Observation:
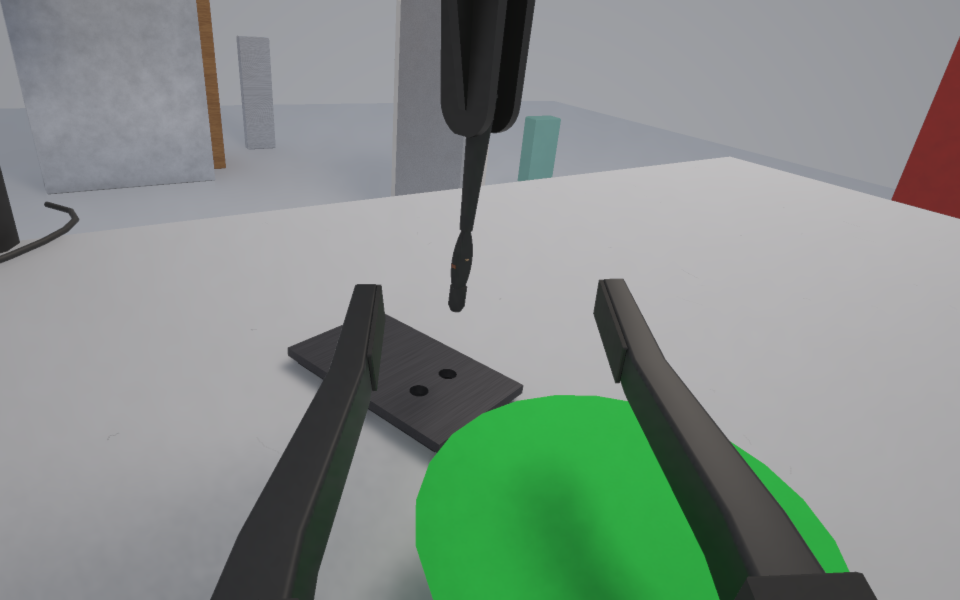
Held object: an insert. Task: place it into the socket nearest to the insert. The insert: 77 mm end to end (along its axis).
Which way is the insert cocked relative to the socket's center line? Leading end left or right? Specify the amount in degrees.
Left, 2°
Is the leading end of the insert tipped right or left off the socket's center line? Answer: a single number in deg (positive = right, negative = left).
-2
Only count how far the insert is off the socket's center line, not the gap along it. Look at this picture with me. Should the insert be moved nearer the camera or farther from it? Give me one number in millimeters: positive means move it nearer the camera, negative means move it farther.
+2.0 mm
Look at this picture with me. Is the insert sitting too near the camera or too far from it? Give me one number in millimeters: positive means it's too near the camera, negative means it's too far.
-2.0 mm
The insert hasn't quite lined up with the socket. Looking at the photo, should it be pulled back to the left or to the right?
It should be pulled back to the left.
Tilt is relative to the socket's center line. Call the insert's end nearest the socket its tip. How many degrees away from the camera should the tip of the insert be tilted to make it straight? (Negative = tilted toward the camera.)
2°
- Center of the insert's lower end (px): [455, 310]
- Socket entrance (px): [447, 373]
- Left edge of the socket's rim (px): [438, 373]
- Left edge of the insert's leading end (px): [450, 309]
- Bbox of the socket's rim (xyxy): [438, 368, 456, 379]
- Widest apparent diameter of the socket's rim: 18 px
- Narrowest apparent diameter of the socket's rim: 10 px
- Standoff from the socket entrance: 26.9 mm
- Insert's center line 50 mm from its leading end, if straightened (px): [467, 176]
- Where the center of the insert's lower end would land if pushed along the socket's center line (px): [450, 371]
